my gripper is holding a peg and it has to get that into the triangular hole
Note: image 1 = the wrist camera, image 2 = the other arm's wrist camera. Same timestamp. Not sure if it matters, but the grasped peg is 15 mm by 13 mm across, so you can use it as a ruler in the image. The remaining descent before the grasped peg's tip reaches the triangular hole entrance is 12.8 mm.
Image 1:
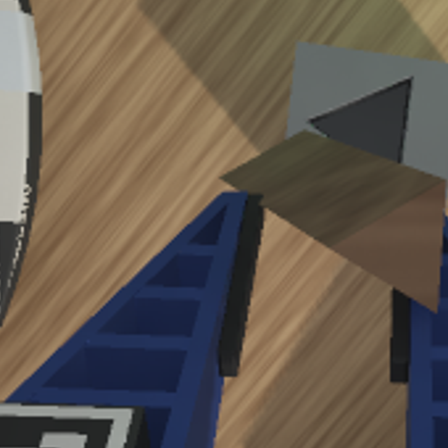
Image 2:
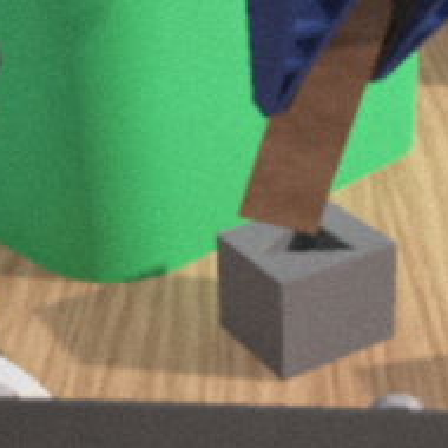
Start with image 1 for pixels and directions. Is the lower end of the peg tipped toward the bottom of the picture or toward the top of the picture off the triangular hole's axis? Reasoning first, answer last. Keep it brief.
Lower end at (274, 178)
50 mm back along its center line: (385, 237)
If it were straight, that would be at (238, 189)
The difference has a component of 49.1 px toward the bottom of the picture
At about 9.0 px/mm, that's 49.1 / 9.0 = 5.5 mm
Its upper end leans asin(5.5 / 50) = 6° that way, so its lower end points toward the top of the picture
Answer: up

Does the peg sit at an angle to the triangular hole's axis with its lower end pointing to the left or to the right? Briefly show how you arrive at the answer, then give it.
Lower end at (274, 178)
50 mm back along its center line: (385, 237)
If it were straight, that would be at (238, 189)
The difference has a component of 144.7 px to the right
At about 8.99 px/mm, that's 144.7 / 8.99 = 16.1 mm
Its upper end leans asin(16.1 / 50) = 19° that way, so its lower end points to the left
Answer: left

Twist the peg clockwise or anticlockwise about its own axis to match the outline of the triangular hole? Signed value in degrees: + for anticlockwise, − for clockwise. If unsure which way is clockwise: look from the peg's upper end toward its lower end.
-5

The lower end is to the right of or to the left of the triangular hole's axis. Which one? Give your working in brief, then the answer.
Lower end at (274, 178), triangular hole at (372, 129)
Gap along the axis ≈ 12.8 mm
Pushed straight in, it lands at (280, 176)
Its miss has a component of 91.7 px to the left
Scale that way ≈ 6.16 px/mm
Offset = 91.7 / 6.16 = 14.9 mm
Answer: left

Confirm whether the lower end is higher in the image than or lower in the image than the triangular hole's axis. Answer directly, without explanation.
lower

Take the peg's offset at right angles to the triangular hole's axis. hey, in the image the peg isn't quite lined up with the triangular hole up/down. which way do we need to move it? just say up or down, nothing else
up
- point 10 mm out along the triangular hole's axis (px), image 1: (372, 128)
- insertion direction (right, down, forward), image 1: [-0.04, -0.16, 0.99]
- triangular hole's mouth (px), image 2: (305, 238)
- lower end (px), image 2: (272, 217)
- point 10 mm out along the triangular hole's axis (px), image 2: (305, 193)
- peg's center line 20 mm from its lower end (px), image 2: (306, 115)
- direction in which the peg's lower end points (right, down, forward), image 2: [-0.31, 0.91, 0.28]
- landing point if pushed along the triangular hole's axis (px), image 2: (273, 278)
